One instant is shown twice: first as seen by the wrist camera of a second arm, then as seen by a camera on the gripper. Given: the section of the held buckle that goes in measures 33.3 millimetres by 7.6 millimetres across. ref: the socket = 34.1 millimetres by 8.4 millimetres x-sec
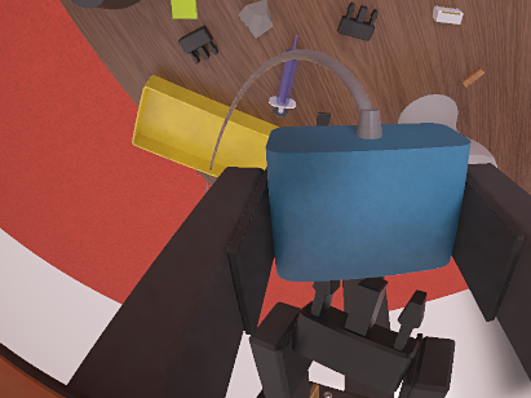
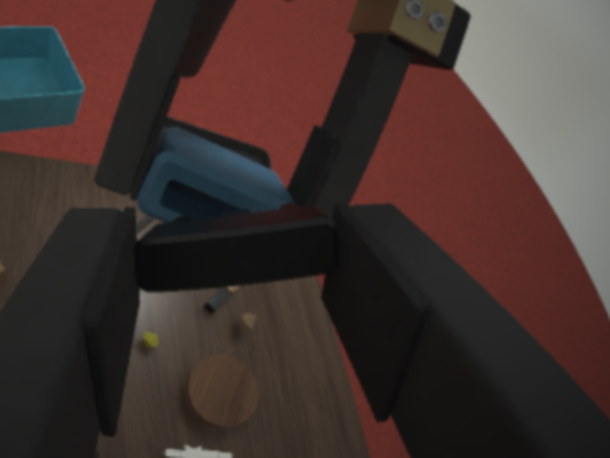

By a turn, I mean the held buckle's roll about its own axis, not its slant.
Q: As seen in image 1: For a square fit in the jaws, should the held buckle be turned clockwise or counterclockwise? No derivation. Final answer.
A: counterclockwise

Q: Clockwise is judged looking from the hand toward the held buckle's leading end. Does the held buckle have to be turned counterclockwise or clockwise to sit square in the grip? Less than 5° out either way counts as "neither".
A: clockwise
